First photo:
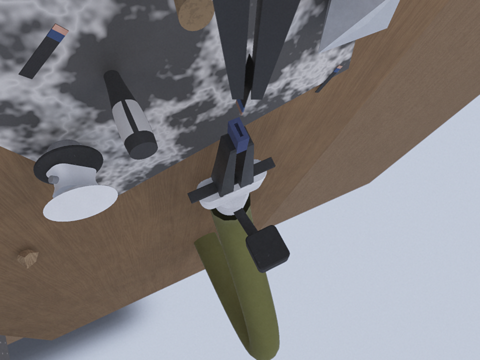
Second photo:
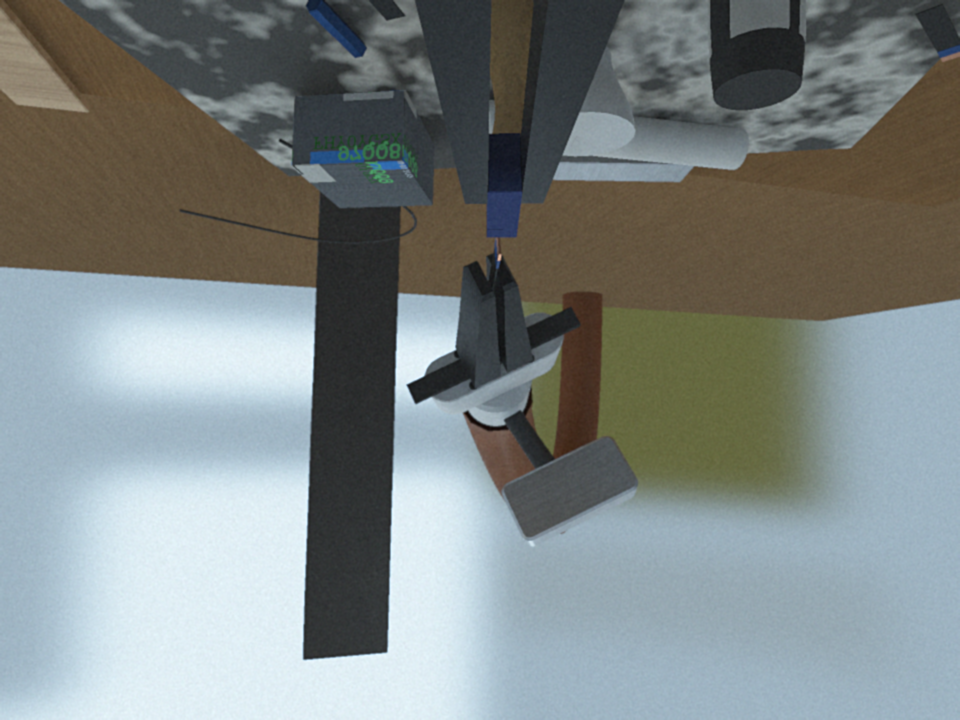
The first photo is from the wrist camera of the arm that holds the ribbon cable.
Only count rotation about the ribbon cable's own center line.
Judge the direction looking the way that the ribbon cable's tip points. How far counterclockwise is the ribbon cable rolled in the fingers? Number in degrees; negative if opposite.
+22
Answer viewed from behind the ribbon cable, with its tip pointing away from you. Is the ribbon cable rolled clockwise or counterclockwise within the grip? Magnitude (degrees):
Counterclockwise, 22°
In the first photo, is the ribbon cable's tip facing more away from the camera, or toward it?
Away
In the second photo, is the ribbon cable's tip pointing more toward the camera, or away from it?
Toward
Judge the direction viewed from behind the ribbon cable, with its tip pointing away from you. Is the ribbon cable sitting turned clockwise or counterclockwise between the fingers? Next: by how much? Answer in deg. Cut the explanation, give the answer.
Counterclockwise, 22°
